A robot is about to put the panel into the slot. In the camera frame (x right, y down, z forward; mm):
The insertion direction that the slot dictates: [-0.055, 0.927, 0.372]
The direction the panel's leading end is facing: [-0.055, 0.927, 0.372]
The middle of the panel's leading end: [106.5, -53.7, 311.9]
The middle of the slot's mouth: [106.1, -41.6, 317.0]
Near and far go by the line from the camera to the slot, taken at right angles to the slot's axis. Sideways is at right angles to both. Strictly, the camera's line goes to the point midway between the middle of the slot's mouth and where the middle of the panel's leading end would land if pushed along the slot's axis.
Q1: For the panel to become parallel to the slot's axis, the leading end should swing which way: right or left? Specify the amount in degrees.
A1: 0.0 degrees
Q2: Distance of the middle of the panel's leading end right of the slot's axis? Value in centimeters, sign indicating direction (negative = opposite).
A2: -0.03
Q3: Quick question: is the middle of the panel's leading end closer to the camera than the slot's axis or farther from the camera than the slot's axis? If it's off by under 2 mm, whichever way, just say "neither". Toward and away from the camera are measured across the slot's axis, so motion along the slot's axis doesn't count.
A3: neither
